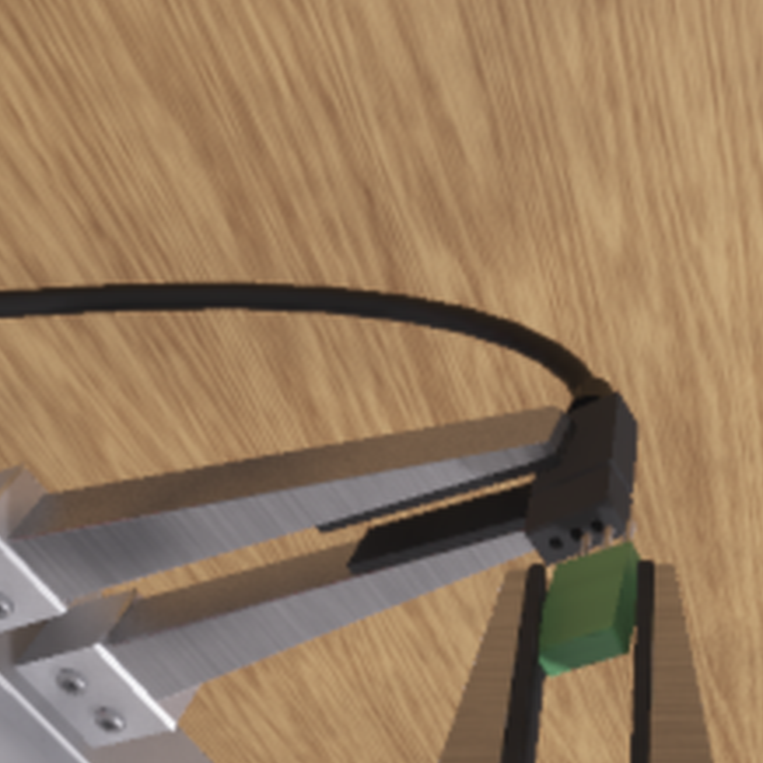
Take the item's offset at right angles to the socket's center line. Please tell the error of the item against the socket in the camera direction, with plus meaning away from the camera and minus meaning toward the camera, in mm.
-2 mm

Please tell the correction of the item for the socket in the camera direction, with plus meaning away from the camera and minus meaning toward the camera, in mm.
+2 mm

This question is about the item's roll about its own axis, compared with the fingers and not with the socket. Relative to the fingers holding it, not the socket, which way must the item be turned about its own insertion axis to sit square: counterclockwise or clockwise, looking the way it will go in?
Clockwise

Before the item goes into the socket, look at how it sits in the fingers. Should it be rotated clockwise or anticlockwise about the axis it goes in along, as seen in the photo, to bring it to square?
It should be rotated clockwise.

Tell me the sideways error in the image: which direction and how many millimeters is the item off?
Right, 3 mm

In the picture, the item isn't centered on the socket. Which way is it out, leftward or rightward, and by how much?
Rightward, 3 mm

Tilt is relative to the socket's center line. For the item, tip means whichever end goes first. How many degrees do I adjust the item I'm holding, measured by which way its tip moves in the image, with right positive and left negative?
-4.5°

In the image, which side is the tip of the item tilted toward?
Right
